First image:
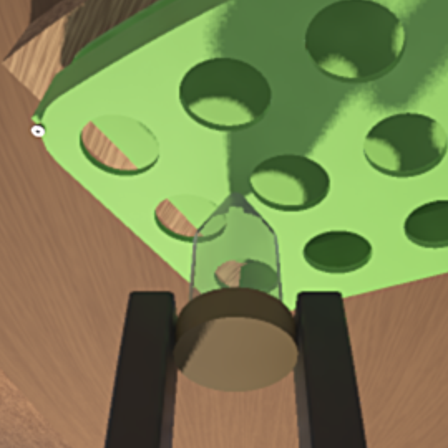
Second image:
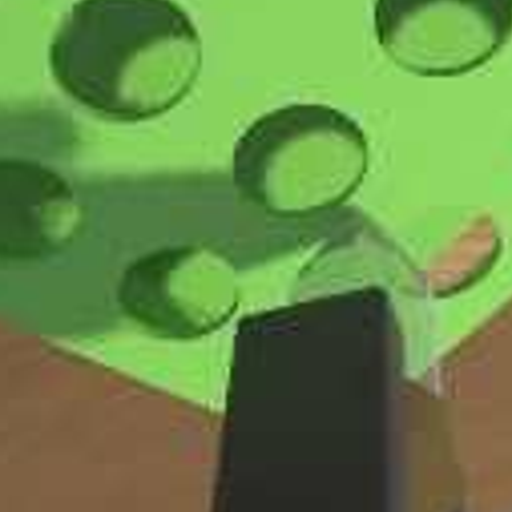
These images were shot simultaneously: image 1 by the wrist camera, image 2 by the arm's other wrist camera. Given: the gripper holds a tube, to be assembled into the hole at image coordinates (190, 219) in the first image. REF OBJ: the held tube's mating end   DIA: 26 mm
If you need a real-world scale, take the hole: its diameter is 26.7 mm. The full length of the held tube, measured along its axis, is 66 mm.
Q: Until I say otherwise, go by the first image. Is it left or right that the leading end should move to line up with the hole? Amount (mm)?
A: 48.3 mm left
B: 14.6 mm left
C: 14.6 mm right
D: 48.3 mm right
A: B

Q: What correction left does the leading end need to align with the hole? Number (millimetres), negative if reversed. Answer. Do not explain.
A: +14.6

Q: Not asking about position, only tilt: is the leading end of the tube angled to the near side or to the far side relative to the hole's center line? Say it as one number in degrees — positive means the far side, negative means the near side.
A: +11

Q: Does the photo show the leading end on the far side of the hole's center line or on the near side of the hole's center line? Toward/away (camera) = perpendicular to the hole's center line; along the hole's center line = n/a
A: Near side

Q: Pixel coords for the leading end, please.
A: (235, 200)

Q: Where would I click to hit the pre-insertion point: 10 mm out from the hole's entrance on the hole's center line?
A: (186, 241)

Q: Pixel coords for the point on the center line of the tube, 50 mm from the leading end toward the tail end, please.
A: (235, 310)

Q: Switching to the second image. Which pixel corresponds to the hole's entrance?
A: (442, 254)

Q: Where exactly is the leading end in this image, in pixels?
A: (361, 225)

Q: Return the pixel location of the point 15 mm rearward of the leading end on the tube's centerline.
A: (361, 273)

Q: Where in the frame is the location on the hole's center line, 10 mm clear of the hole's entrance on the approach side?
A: (454, 284)

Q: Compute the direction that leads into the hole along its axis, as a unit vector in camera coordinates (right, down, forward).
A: [-0.19, -0.74, 0.64]

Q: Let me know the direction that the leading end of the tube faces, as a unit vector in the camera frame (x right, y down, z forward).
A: [0.00, -0.74, 0.68]

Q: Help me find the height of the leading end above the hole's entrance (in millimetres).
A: 2.3 mm

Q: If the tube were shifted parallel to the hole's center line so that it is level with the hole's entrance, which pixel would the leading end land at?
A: (359, 218)

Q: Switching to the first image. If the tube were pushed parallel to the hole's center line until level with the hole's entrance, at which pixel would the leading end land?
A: (236, 195)

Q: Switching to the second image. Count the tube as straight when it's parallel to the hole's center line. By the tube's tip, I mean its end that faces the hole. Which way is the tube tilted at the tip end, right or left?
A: Right

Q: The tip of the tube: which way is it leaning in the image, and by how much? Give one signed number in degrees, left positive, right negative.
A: -10°

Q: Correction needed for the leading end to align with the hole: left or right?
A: Right

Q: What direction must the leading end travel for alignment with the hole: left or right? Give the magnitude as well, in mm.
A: Right, 13.8 mm
